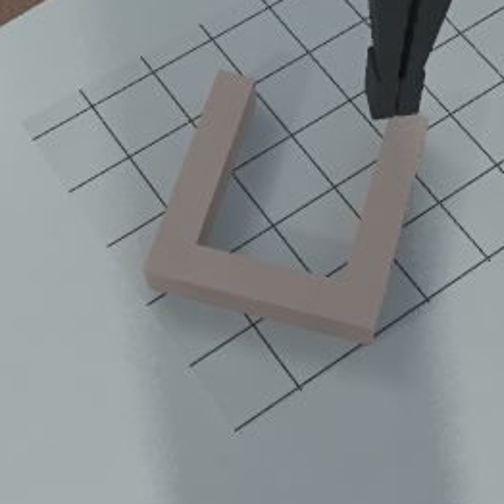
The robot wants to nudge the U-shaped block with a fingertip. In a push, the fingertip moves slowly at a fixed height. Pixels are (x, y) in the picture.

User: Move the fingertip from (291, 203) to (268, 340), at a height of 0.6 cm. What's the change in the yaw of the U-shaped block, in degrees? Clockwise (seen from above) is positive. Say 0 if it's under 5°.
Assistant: 0
